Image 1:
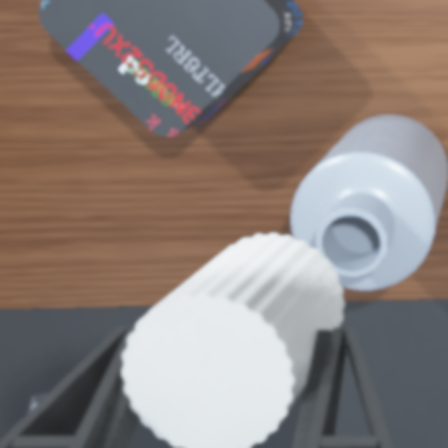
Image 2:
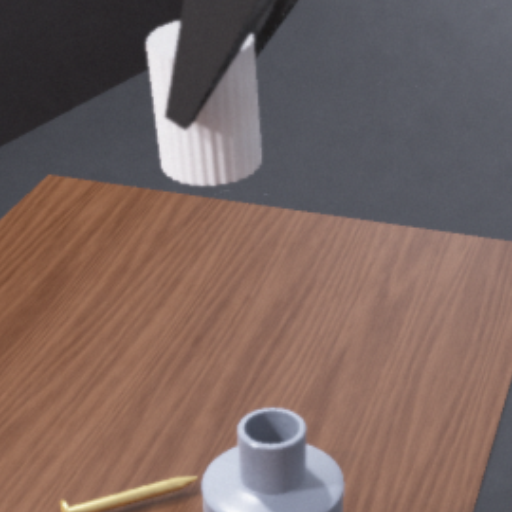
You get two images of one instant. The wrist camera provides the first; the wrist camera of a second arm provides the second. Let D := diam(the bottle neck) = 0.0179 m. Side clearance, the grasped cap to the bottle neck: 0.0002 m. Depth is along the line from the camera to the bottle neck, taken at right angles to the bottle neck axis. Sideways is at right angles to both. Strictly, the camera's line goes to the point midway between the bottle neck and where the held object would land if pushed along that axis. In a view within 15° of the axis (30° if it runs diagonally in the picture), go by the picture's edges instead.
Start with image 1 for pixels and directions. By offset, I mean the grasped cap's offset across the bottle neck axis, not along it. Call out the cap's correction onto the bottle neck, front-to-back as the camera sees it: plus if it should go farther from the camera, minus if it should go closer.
+11 mm

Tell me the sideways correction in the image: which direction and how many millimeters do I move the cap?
Right, 7 mm

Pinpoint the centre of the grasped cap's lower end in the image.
(275, 300)

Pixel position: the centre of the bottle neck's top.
(351, 243)

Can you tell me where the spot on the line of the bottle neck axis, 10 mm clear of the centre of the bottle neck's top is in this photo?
(344, 256)

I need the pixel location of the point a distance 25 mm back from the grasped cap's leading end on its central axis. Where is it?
(220, 362)

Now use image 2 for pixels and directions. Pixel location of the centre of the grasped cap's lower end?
(211, 161)

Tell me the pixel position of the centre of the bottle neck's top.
(271, 427)

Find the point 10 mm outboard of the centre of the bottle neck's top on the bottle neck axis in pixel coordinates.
(271, 396)

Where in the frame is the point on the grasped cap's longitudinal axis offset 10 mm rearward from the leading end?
(208, 121)

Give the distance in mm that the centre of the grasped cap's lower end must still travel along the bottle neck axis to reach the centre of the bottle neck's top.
74 mm

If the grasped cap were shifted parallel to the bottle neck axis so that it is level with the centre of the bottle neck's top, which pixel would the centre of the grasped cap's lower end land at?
(224, 418)

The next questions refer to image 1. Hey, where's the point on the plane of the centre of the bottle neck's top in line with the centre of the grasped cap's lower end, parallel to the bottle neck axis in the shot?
(349, 191)

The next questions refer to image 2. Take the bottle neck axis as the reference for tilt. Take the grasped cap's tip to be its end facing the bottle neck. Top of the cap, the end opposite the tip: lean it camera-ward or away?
Away
